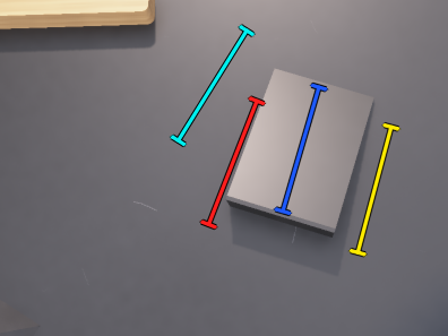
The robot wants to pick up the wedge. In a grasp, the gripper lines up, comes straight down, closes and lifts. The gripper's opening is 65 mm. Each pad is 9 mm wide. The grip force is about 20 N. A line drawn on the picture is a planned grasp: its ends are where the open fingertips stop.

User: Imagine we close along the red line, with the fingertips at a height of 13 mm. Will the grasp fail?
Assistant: Yes
